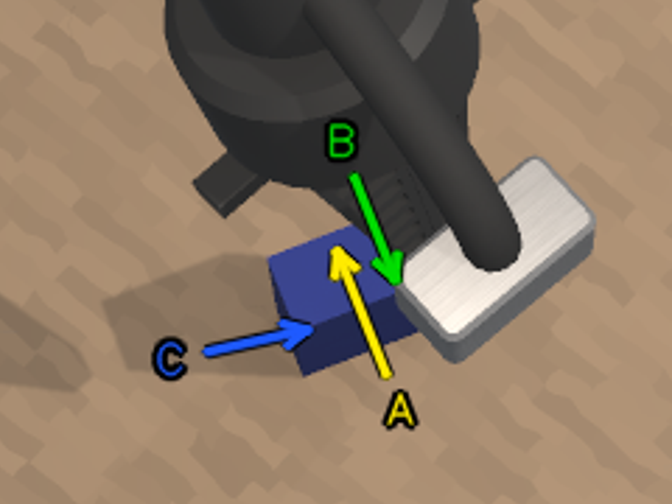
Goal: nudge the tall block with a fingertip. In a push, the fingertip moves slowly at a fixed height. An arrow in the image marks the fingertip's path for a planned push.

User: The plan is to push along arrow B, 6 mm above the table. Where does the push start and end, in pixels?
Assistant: From (354, 176) to (395, 279)

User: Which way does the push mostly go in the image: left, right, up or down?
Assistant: down

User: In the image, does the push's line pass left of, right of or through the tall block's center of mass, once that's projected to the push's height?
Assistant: Right of it

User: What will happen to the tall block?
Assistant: It slides, and turns clockwise by about 20° (seen from above).
